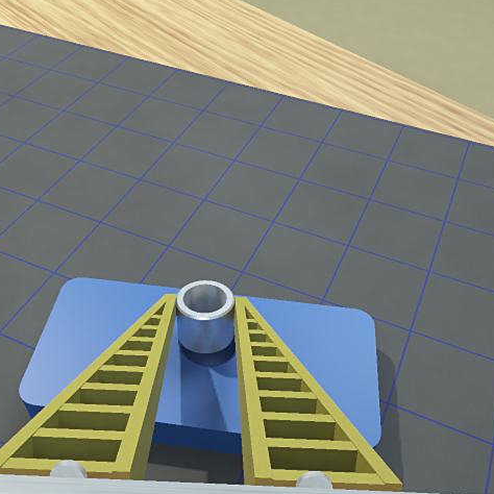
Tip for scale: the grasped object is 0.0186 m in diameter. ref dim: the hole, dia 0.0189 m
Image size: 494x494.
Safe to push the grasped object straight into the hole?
Not yet. Tilt the grasped object's back end 8° toward the viewer, pivoting on its leading end. Shift the grasped object 1 mm to the right and 2 mm toward the viewer. Then push it straight in.
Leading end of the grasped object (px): (205, 332)
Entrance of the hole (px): (209, 340)
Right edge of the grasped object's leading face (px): (233, 332)
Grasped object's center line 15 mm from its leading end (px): (204, 298)
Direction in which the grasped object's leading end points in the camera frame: [0.01, 0.75, 0.66]
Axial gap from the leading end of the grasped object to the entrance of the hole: 1 mm
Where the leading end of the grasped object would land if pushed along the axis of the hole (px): (205, 335)
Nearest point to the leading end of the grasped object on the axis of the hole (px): (209, 337)
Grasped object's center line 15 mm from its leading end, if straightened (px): (205, 303)
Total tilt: 8°
